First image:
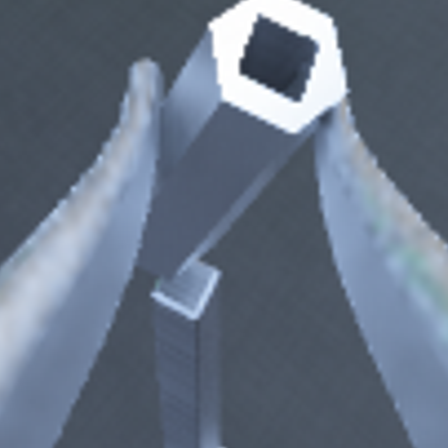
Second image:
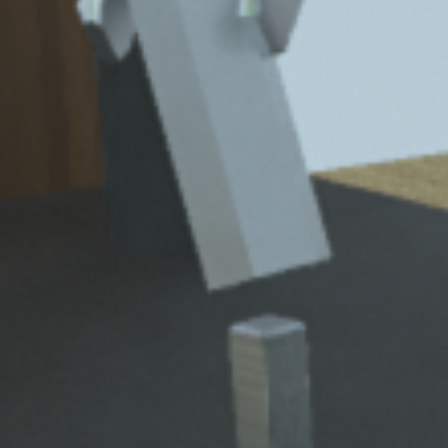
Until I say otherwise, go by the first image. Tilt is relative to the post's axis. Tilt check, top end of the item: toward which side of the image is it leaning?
Right
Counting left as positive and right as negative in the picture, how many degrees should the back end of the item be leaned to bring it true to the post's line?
15°
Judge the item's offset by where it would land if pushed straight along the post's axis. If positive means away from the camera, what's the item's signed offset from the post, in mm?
+4.8 mm
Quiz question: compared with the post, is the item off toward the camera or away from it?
Away from it
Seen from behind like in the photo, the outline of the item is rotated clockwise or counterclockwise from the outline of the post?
counterclockwise
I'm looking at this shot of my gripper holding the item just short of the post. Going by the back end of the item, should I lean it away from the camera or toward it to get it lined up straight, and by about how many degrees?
Away from the camera, 9°
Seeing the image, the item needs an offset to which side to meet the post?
The right
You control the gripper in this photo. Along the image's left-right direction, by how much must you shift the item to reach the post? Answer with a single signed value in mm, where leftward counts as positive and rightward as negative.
-2.6 mm
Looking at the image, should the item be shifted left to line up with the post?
No
